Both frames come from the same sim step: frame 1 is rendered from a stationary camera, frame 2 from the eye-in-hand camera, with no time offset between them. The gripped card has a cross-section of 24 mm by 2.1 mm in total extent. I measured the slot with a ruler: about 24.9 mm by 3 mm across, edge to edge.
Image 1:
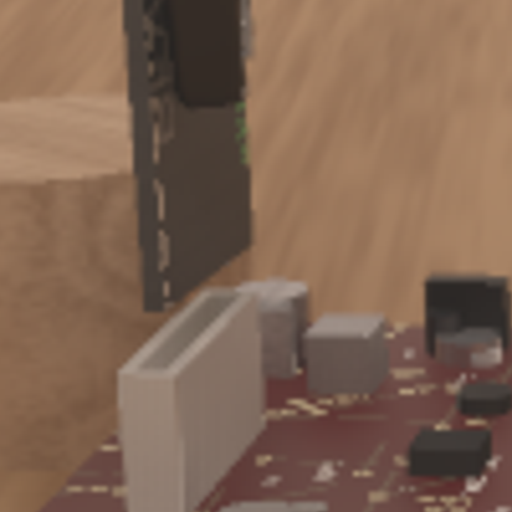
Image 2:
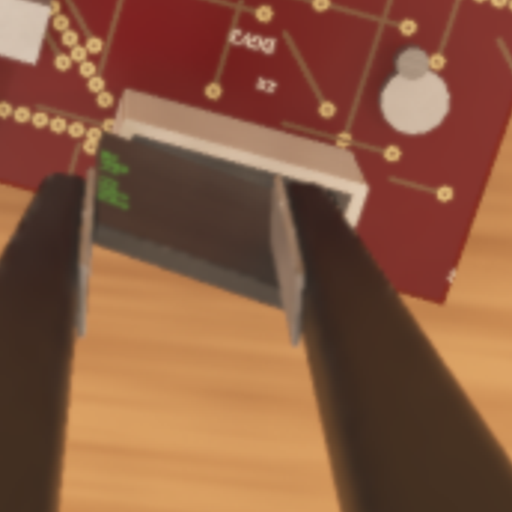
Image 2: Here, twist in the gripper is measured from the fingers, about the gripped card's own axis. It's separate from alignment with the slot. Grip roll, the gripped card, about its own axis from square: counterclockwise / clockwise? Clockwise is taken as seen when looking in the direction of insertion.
Clockwise
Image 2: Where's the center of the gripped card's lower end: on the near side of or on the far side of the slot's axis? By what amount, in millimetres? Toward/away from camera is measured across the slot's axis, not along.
2.0 mm to the near side
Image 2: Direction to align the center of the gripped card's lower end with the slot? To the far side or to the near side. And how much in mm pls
2.0 mm to the far side
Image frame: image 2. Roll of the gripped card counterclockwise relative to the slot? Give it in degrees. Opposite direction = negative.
-4
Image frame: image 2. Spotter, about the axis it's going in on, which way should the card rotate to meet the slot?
Counterclockwise
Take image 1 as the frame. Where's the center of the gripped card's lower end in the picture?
x=201, y=278
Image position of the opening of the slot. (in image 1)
x=189, y=331
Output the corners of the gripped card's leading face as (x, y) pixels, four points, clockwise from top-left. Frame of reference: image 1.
x=144, y=313, x=234, y=244, x=254, y=245, x=165, y=314
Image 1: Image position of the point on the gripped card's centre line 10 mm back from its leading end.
x=194, y=175
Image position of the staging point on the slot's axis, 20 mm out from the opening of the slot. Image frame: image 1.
x=175, y=123
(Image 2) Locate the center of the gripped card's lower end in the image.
x=205, y=175
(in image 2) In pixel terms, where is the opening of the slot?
x=239, y=176
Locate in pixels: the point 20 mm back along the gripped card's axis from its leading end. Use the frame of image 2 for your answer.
x=214, y=235
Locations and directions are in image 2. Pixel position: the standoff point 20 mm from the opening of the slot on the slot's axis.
x=252, y=234
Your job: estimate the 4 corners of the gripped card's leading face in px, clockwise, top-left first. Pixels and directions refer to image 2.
x=102, y=129, x=314, y=203, x=307, y=221, x=95, y=147
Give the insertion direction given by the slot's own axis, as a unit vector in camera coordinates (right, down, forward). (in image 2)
[0.05, -0.25, 0.97]
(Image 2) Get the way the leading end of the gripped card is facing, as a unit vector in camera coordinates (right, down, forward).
[0.05, -0.25, 0.97]
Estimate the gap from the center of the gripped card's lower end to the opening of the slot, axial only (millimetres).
4.0
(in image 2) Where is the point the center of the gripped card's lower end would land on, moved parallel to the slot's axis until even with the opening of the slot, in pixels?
x=203, y=164
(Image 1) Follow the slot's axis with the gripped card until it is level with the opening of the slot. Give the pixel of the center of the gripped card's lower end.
x=203, y=318
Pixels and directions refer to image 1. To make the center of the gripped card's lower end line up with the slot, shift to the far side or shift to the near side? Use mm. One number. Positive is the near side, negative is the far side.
+3.8
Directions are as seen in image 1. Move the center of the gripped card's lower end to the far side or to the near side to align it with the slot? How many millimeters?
3.8 mm to the near side
